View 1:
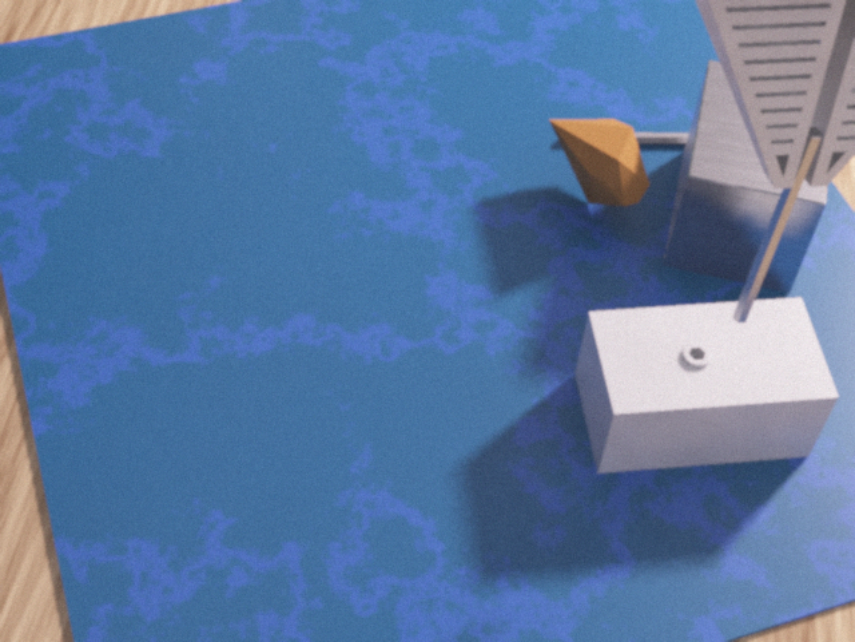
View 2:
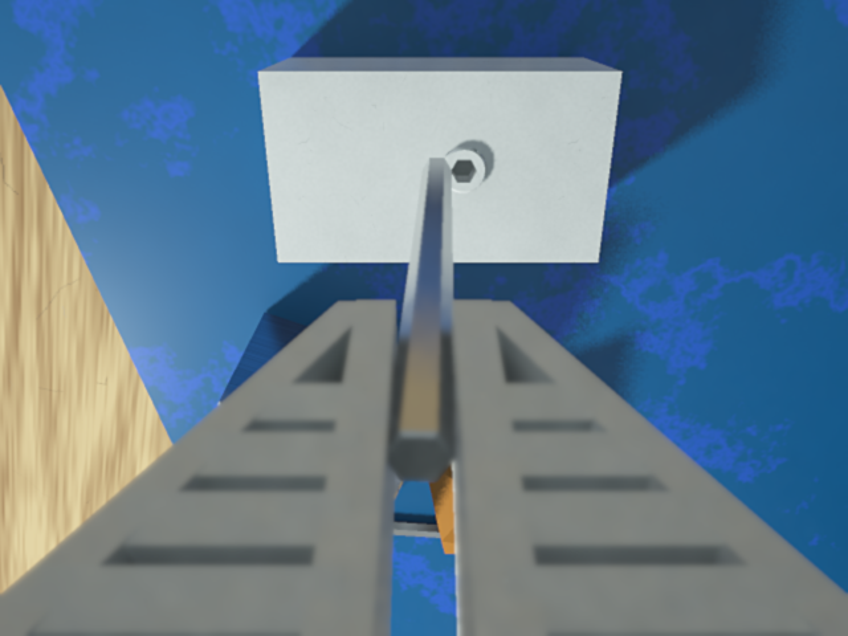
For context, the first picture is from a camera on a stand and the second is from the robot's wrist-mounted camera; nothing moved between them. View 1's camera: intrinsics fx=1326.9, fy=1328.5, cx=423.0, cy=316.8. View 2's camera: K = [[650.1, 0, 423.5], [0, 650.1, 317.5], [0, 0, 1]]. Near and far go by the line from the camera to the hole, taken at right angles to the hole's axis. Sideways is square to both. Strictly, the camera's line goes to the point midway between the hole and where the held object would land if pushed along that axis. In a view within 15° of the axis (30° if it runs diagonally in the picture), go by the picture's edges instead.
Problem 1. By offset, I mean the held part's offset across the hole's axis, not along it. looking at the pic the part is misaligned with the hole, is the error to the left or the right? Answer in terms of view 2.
to the left
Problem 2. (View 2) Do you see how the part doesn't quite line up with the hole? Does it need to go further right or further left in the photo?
It needs to go further right.
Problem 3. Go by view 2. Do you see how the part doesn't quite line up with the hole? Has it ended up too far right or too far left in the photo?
It's ended up too far left.
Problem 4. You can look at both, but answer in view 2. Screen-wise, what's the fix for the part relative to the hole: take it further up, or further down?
Take it further down on the screen.
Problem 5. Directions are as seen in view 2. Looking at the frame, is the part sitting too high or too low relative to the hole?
Too high
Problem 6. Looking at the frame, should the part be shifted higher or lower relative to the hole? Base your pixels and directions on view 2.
Lower
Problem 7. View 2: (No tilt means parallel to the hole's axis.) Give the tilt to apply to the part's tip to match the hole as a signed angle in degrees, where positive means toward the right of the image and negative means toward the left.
-2°
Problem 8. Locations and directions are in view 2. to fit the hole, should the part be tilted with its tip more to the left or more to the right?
left
